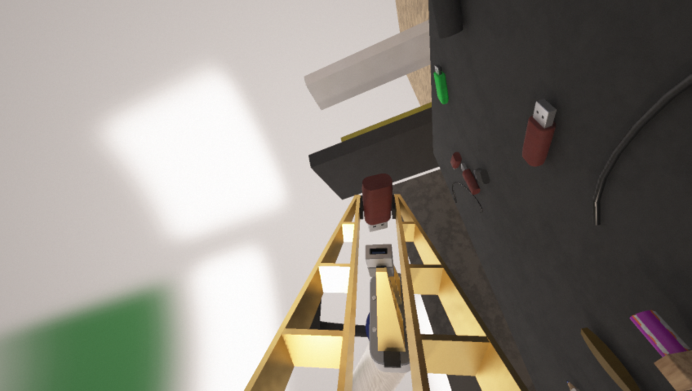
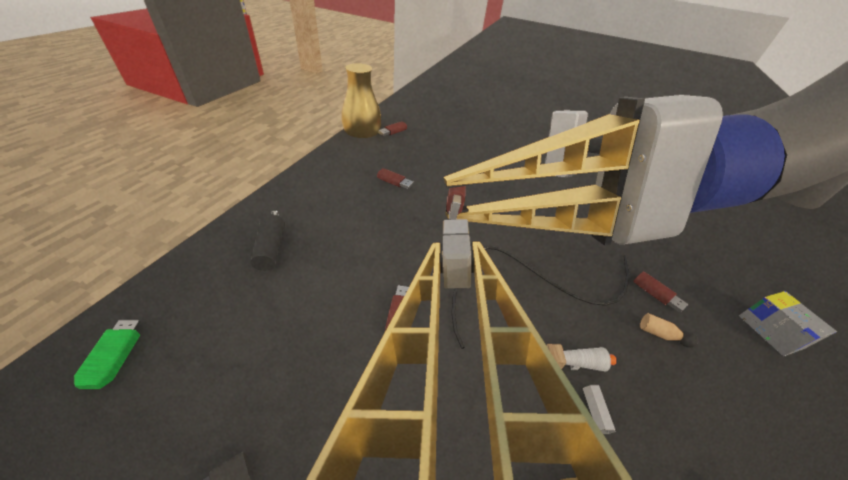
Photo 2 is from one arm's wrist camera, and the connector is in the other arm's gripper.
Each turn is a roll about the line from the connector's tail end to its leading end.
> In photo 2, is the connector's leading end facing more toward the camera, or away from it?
toward
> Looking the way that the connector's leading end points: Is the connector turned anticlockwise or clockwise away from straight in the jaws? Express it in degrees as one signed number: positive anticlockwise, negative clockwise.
15.4
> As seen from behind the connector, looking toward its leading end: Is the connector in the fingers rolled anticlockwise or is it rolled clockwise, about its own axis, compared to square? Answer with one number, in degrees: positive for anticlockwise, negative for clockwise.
15.4
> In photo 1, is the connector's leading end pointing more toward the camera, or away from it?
away
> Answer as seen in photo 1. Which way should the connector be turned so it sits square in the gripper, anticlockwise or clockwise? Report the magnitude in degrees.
15.4 deg clockwise
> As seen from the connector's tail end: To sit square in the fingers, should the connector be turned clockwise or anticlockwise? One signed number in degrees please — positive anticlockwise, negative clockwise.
-15.4
